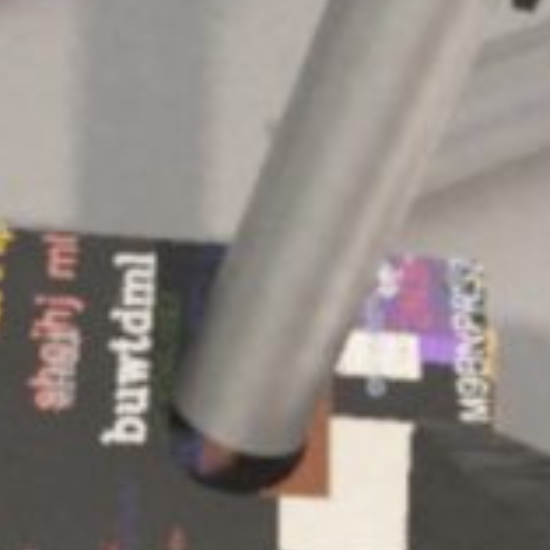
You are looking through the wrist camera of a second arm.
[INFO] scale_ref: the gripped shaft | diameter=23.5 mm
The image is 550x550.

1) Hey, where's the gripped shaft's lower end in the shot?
[239, 411]
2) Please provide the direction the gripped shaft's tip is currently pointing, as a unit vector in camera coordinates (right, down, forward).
[-0.29, 0.83, 0.48]
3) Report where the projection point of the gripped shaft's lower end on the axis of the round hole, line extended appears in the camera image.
[239, 411]
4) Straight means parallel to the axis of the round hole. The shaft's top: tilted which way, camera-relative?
Away from the camera.
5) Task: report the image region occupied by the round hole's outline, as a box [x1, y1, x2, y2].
[164, 375, 306, 494]
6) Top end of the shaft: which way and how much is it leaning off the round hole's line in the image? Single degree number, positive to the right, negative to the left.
11°
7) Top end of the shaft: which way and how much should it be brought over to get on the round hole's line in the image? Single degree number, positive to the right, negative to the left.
-11°
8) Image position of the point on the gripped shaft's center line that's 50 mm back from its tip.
[348, 153]
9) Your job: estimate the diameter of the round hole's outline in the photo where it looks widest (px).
144 px
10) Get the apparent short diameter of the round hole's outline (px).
118 px
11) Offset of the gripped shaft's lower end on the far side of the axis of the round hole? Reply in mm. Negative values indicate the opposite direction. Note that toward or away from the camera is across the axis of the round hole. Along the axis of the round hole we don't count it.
0
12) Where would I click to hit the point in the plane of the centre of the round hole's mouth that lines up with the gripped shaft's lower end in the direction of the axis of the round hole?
[235, 433]
